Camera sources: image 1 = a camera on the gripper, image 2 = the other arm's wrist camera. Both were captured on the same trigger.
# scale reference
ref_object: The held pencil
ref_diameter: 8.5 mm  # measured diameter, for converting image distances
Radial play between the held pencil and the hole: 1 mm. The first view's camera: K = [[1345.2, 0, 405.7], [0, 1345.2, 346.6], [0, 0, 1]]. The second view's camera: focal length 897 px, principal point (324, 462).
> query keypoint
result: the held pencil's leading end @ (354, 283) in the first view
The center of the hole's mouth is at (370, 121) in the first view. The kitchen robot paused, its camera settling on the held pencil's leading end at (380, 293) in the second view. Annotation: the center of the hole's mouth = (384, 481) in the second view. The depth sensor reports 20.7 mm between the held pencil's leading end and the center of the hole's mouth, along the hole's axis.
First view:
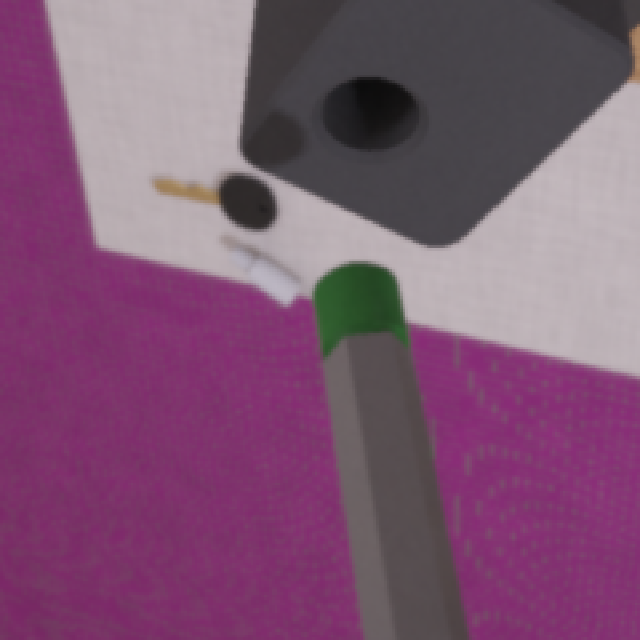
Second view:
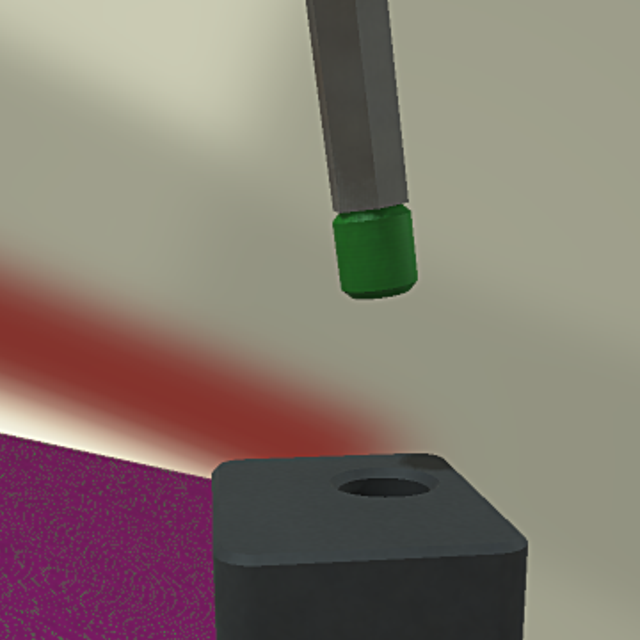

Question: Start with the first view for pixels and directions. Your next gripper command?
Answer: Tilt the held pencil's back end 9.2 degrees to the left, pivoting on its leading end. Move the held pencil 1.1 mm to the right and 2.1 mm nearer to the camera. Then guide it straight in.
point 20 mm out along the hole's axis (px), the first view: (366, 263)
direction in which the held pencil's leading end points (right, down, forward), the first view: [-0.16, -0.79, 0.60]
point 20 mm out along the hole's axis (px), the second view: (386, 301)
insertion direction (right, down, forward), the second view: [0.01, 0.97, 0.25]
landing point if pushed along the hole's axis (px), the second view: (378, 476)
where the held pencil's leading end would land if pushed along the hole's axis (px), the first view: (359, 136)
